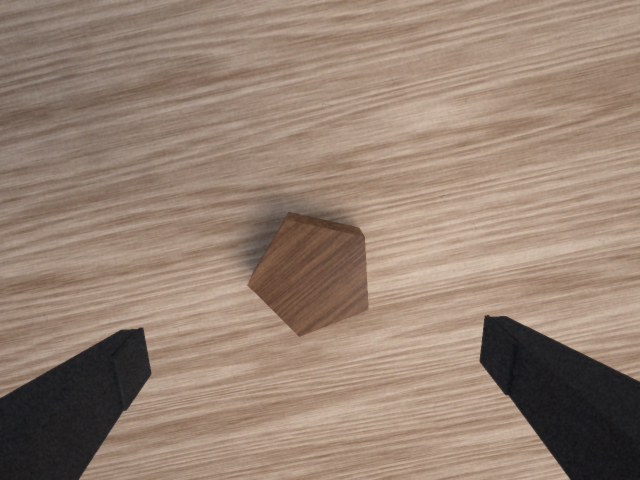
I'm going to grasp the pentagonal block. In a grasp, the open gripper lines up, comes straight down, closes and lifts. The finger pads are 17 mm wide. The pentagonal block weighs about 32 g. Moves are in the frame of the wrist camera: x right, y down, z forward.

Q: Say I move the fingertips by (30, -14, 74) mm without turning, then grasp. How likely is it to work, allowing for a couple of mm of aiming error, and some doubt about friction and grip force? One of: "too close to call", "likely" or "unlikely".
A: unlikely

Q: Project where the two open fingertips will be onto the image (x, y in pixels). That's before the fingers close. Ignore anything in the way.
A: (275, 279) and (472, 273)

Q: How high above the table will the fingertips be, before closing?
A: 15 mm

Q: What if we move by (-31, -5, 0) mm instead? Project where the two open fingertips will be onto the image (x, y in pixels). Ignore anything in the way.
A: (47, 335) and (383, 324)
